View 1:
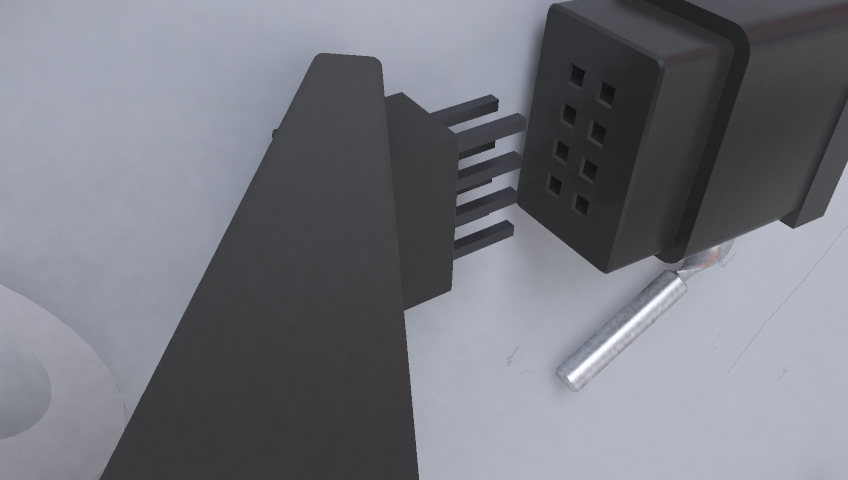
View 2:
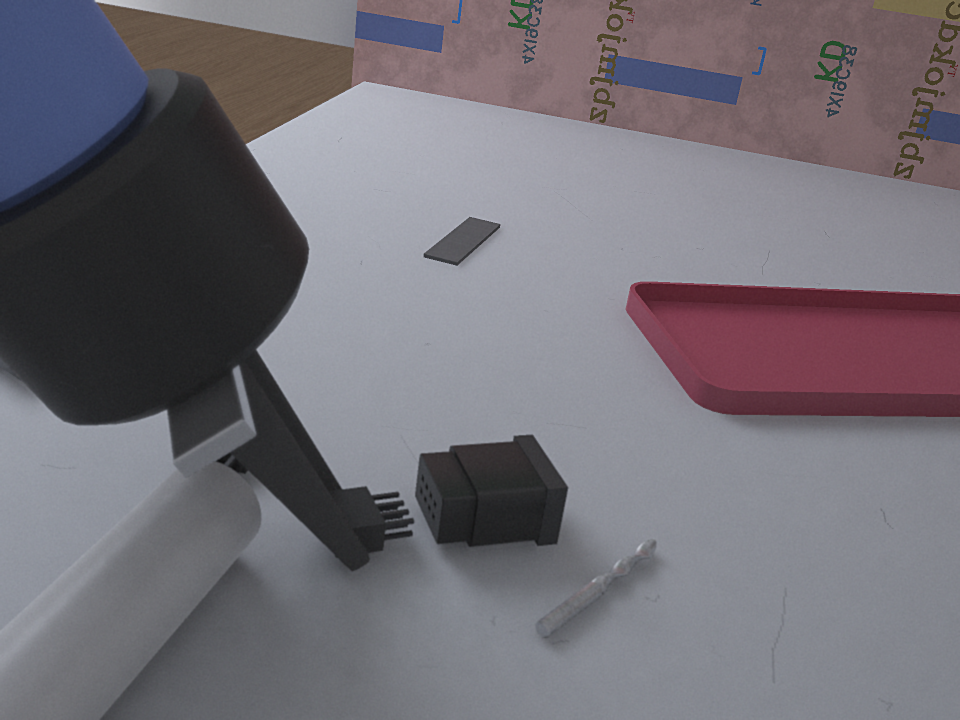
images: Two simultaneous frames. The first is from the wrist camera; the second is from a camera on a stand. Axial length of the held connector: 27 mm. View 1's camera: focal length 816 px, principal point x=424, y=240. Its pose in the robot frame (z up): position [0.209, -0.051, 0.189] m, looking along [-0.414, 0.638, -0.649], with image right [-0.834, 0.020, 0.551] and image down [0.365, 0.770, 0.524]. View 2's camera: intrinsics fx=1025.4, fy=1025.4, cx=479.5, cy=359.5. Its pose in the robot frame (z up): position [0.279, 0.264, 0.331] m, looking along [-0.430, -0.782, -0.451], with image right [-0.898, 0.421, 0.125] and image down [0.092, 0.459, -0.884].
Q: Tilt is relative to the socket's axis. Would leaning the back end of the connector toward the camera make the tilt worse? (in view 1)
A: No

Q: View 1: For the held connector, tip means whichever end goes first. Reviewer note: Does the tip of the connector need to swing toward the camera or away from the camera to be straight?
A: The tip needs to swing 3° away from the camera.

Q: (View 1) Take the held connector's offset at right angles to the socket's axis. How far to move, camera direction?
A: 4.6 mm toward the camera.

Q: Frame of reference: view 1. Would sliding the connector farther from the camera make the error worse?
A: Yes
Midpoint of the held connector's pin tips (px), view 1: x=502, y=167
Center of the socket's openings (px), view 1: x=577, y=143
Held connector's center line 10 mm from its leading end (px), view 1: x=434, y=191
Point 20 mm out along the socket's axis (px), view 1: x=442, y=182
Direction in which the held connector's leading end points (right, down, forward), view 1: [0.84, -0.33, 0.44]
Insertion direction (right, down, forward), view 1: [0.83, -0.27, 0.49]
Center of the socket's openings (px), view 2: x=428, y=497
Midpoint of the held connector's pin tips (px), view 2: x=405, y=513
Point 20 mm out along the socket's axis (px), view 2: x=370, y=502
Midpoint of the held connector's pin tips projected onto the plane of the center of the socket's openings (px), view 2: x=429, y=511
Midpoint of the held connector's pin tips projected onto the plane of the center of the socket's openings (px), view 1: x=554, y=151

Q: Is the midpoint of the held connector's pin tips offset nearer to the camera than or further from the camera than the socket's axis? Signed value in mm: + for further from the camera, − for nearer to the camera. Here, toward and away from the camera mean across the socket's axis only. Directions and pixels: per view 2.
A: -0.3

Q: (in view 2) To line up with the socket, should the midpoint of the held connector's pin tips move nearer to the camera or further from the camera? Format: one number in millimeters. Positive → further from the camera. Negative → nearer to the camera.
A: 0.3
